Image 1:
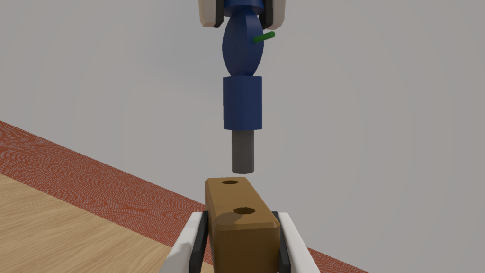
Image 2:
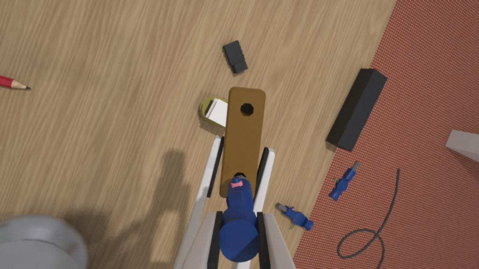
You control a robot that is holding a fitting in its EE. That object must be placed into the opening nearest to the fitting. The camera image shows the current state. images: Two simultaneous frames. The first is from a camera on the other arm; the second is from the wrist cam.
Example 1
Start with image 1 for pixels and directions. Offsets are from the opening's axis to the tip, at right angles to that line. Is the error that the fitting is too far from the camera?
Yes
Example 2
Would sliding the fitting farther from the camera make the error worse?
Yes
